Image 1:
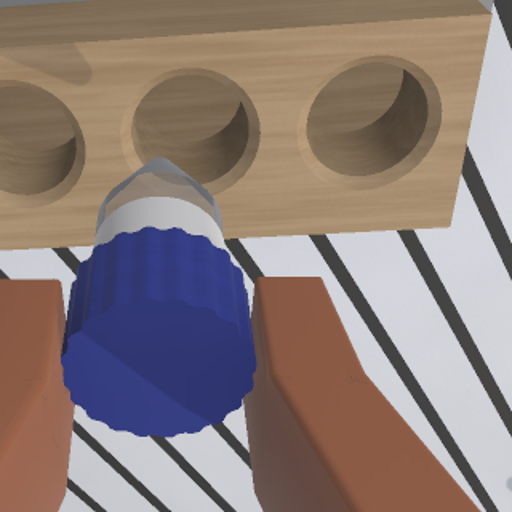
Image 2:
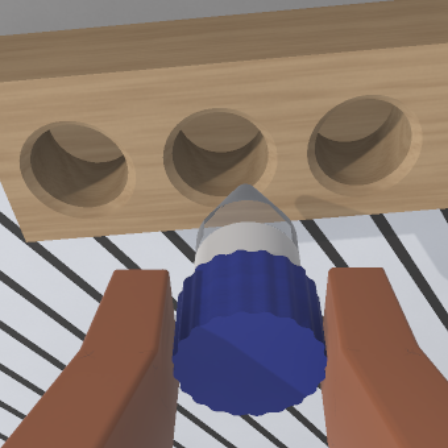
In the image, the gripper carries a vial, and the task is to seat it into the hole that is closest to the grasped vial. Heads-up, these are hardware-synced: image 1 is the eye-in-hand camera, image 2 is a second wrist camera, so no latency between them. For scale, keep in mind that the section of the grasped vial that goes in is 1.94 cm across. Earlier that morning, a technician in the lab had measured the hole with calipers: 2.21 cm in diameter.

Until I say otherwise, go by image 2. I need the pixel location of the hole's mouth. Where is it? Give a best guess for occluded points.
(220, 161)
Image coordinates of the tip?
(245, 193)
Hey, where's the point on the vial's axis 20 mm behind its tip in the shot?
(247, 251)
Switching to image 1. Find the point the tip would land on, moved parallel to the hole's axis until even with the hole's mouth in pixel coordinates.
(161, 137)
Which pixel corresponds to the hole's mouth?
(190, 137)
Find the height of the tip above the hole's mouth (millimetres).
13.0 mm
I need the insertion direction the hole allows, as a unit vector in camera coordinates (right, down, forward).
[0.02, -0.64, 0.77]
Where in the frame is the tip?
(160, 169)
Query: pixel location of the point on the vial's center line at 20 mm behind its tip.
(159, 236)
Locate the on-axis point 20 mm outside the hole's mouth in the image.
(191, 189)
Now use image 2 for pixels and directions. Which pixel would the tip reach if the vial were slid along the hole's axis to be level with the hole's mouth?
(243, 160)
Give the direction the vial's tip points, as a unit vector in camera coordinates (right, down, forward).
[-0.02, -0.69, 0.72]
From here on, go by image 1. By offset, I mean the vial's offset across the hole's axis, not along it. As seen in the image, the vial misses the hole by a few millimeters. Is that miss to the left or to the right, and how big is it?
To the left, 5.3 mm
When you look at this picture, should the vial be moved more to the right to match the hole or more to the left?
right
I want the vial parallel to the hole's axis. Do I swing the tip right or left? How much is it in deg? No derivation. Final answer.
Right, 1°
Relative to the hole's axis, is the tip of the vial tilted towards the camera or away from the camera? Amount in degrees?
Towards, 3°
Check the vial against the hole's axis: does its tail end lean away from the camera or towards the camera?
Away
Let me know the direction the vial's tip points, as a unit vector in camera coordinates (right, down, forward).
[0.00, -0.67, 0.74]
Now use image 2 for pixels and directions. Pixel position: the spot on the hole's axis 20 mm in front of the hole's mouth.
(220, 214)
